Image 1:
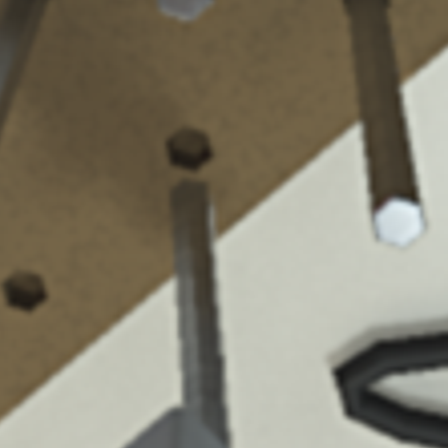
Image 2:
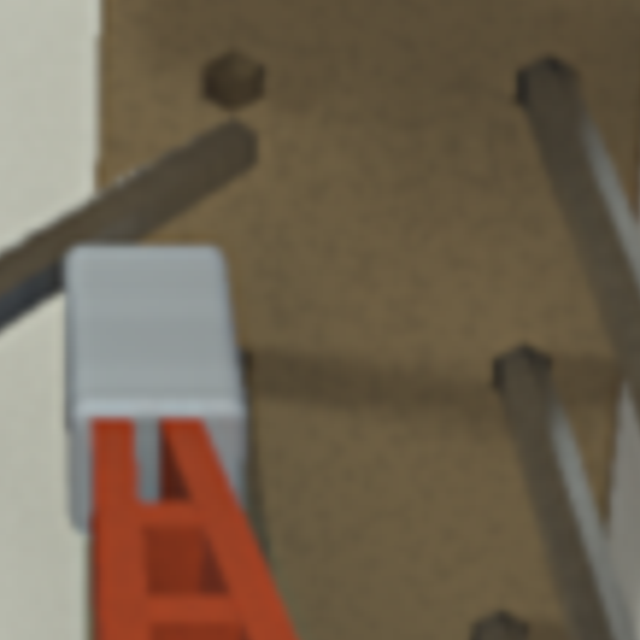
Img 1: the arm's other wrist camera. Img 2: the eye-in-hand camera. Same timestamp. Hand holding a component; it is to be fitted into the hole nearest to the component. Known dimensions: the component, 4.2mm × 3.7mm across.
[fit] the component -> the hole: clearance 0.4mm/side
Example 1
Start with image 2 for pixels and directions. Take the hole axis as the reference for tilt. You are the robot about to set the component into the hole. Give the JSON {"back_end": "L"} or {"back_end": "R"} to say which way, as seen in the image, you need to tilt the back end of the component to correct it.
{"back_end": "R"}
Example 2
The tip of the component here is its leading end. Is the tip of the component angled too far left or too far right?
Too far right
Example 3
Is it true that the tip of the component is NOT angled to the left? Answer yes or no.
yes
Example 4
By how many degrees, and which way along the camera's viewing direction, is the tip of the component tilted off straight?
15.8° away from the camera
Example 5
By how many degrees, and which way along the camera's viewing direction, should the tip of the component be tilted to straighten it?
15.8° toward the camera
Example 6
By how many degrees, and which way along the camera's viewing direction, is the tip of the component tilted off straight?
15.8° away from the camera
